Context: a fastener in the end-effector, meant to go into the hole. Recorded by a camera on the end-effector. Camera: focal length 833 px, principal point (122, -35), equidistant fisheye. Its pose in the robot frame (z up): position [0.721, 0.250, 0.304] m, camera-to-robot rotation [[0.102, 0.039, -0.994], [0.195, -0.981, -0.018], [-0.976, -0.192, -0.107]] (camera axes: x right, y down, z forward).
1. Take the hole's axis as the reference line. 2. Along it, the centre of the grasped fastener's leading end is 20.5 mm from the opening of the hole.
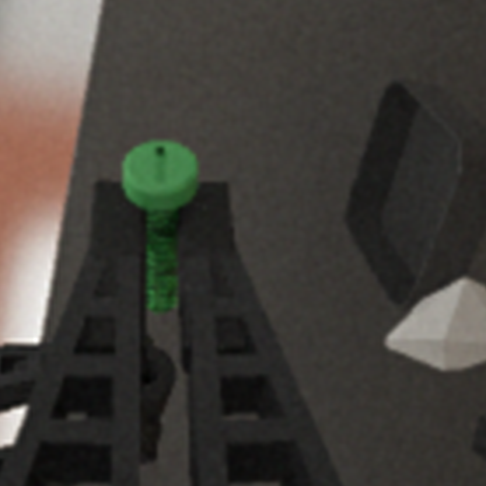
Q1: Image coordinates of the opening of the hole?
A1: (142, 369)
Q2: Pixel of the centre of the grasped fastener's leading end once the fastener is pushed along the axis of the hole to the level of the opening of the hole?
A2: (142, 359)
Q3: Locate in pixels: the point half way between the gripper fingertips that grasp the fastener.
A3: (160, 195)
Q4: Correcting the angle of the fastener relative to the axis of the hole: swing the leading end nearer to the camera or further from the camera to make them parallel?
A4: nearer
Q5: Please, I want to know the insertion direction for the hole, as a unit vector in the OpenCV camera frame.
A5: [-0.14, 0.85, 0.51]
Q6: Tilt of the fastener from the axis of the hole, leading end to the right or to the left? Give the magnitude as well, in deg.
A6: 9.3 degrees right
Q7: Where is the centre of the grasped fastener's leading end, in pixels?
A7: (161, 301)
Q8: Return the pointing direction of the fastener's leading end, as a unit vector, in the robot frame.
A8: [-0.50, -0.83, -0.25]
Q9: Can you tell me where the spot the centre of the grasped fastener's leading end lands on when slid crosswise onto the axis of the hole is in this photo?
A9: (160, 312)
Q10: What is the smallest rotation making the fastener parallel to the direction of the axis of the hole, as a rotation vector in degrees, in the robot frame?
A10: [-9, 5, 2]
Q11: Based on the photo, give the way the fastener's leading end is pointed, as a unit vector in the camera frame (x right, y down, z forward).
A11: [0.03, 0.84, 0.54]
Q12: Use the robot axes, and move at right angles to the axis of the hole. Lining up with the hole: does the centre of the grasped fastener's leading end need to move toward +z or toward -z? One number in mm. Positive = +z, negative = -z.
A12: +0.2
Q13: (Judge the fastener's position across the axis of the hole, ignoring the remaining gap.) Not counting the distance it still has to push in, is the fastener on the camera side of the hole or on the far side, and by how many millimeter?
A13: On the far side, 2.6 mm.
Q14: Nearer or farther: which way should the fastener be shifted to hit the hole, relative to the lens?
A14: Nearer
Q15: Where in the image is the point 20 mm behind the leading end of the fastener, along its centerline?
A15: (160, 234)
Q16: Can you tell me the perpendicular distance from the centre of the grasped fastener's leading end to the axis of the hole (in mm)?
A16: 2.7
